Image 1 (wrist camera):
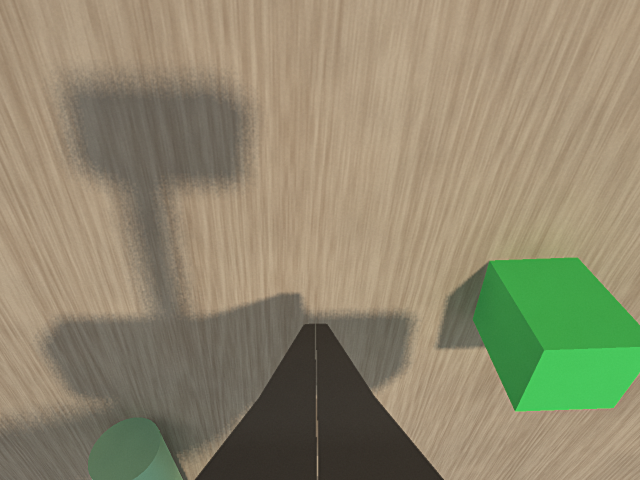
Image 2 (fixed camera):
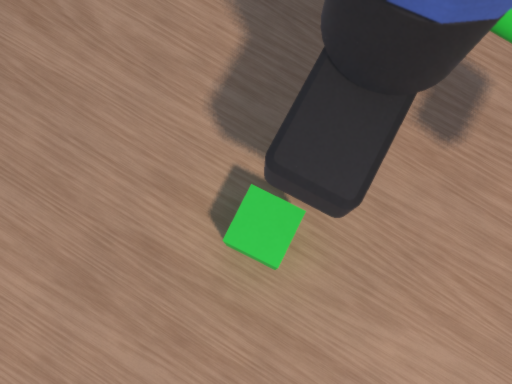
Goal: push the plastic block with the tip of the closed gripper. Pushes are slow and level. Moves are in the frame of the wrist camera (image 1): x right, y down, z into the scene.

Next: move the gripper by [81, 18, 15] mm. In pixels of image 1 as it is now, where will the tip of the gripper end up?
[536, 367]

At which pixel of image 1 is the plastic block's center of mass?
[548, 330]

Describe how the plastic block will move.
It slides, and turns counterclockwise by about 40° (seen from above).

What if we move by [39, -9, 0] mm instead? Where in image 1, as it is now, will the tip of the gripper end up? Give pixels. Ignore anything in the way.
[432, 301]

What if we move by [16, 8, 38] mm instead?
[353, 325]
